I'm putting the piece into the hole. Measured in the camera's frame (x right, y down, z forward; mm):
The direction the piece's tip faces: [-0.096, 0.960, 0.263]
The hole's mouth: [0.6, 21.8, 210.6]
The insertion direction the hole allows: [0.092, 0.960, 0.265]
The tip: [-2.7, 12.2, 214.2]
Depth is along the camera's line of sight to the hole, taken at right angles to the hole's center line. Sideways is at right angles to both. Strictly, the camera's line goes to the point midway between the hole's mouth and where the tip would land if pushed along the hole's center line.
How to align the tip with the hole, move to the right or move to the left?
right
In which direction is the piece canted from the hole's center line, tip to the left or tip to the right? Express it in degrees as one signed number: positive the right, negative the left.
-11
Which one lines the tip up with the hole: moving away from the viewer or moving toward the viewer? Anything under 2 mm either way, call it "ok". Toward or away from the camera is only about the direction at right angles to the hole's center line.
toward
